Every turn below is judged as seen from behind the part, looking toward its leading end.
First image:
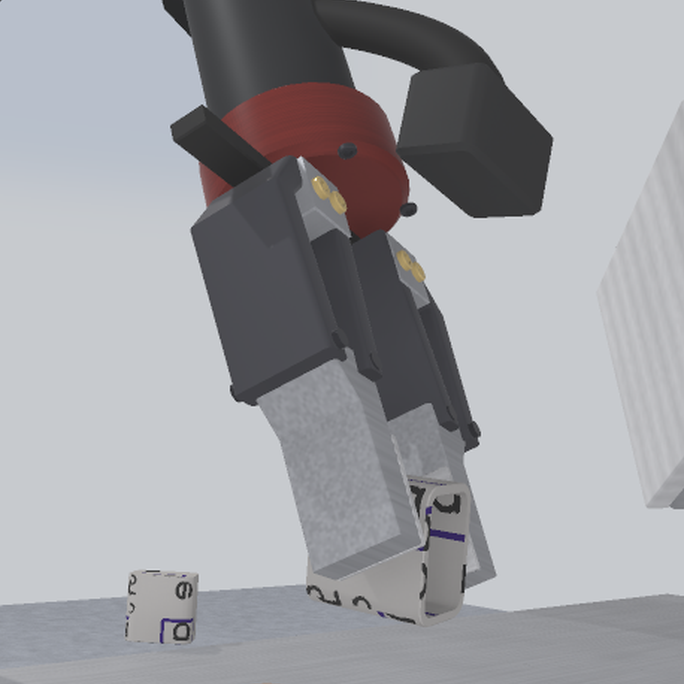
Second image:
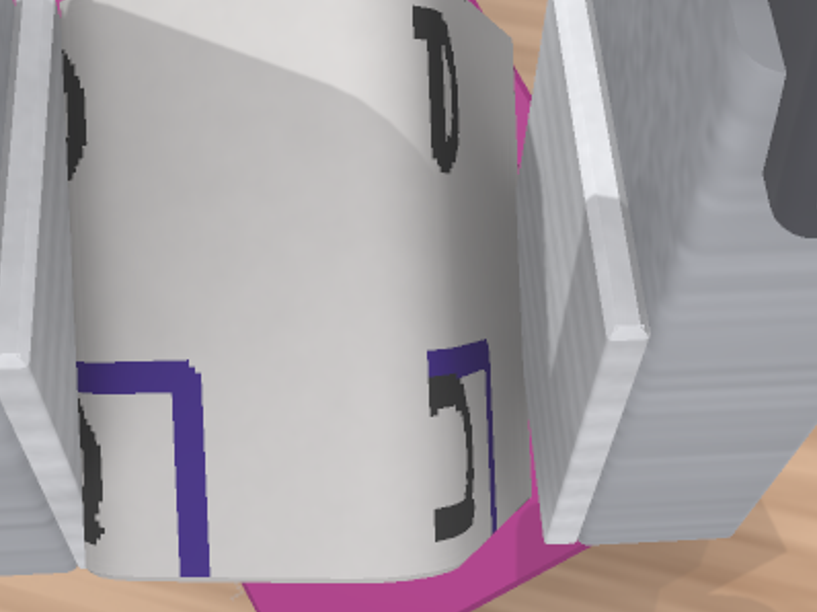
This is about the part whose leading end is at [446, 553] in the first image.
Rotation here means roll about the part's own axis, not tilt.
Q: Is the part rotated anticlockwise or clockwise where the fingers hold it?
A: Clockwise
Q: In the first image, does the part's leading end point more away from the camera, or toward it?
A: Toward
